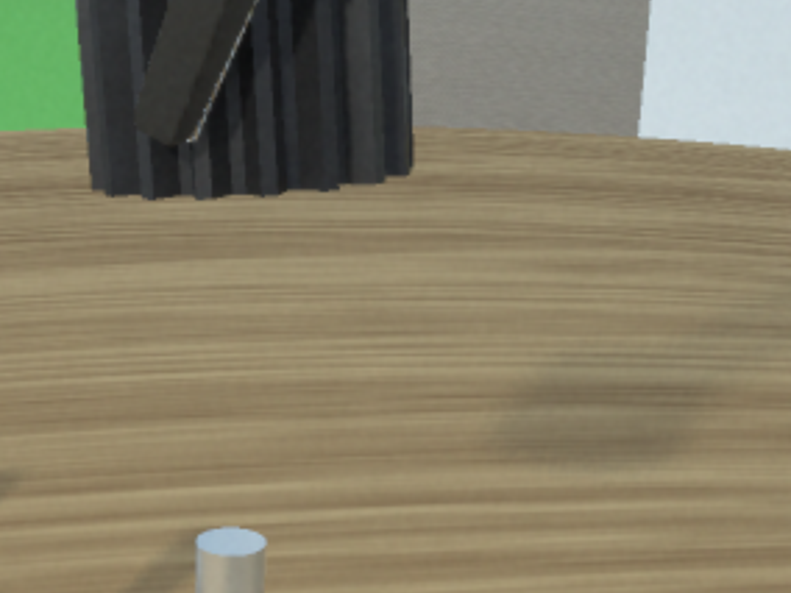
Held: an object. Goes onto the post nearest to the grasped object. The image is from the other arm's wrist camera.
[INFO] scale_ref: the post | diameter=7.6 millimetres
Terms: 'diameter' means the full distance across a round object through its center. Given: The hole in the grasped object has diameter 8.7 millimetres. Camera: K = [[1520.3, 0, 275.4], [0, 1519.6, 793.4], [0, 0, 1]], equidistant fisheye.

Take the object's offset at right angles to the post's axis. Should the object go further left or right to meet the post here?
left
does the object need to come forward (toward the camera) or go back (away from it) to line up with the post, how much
forward, 3.8 mm
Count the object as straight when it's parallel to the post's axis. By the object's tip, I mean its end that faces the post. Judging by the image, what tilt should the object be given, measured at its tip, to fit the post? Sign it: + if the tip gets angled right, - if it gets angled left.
-5°
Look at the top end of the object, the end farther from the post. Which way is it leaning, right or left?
Left
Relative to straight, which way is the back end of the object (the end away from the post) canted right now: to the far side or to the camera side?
Far side
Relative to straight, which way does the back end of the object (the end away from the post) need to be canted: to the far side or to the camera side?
Camera side
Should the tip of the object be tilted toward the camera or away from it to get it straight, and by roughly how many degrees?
Away from the camera, 2°
